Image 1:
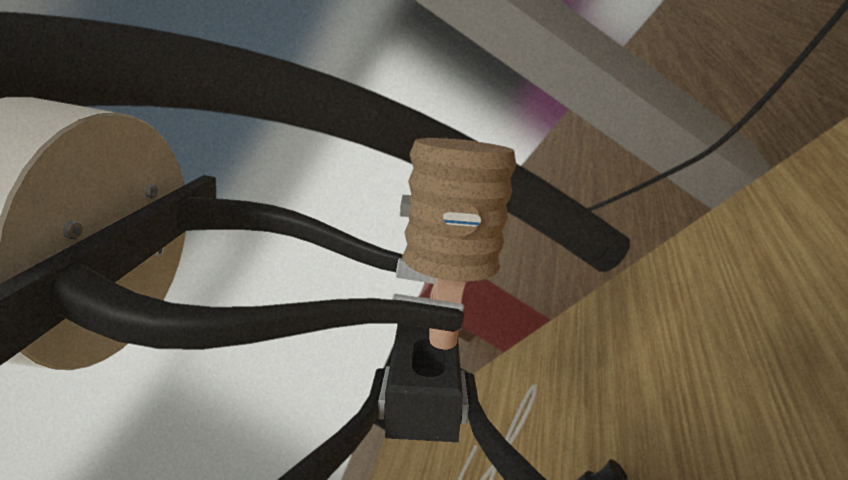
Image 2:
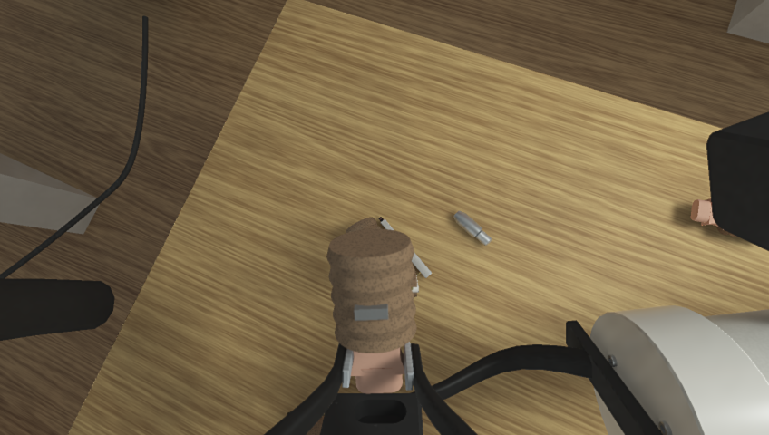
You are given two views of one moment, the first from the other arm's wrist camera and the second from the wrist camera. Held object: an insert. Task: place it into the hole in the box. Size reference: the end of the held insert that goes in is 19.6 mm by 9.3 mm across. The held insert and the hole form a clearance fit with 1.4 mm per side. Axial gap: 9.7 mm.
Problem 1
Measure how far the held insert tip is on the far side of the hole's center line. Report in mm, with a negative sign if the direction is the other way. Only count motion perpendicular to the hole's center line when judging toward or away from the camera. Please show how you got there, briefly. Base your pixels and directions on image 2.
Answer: Image 2: tip at (379, 385), hole at (380, 411)
Image 1: tip at (442, 333), hole at (429, 356)
Let g be the gap along the axis, d the offset away from image 2's camera, and s the offset to the right in image 2
s ≈ 0.3 mm
In image 2 it looks 9.7 mm out along the axis: 0.67 g + 0.74 d = 9.7
In image 1 it looks 4.2 mm across the axis (right is positive): 0.99 d + 0.1 s = 4.2
Solving: g = 9.8 mm, d = 4.2 mm
Answer: 4.2

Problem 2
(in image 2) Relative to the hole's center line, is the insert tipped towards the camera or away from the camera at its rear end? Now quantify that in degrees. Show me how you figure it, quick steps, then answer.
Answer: Tip at (379, 385)
50 mm back along its center line: (372, 278)
If it were straight, that would be at (374, 281)
The difference has a component of 3.1 px away from the camera
At about 1.31 px/mm, that's 3.1 / 1.31 = 2.4 mm
Its rear end leans asin(2.4 / 50) = 3° that way, so its tip points towards the camera
Answer: away, 3°

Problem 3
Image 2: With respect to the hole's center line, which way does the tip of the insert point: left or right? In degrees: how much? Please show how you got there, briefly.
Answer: Tip at (379, 385)
50 mm back along its center line: (372, 278)
If it were straight, that would be at (374, 281)
The difference has a component of 1.5 px left
At about 2.63 px/mm, that's 1.5 / 2.63 = 0.6 mm
Its rear end leans asin(0.6 / 50) = 1° that way, so its tip points right
Answer: right, 1°

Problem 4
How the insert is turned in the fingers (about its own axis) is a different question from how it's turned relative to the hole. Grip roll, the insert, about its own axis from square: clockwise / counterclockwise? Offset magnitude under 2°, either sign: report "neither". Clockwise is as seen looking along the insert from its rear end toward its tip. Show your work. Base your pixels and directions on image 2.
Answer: Across its tip, its midline runs from (357, 386) to (401, 384)
Square in the fingers, that would run from (357, 386) to (401, 384)
So it's rolled about 0°
Answer: neither
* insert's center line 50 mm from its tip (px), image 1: (458, 194)
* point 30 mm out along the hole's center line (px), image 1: (433, 281)
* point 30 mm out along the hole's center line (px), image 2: (377, 353)
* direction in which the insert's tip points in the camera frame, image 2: [0.05, 0.95, 0.29]
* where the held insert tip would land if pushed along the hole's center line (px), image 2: (380, 403)
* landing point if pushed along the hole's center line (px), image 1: (440, 356)
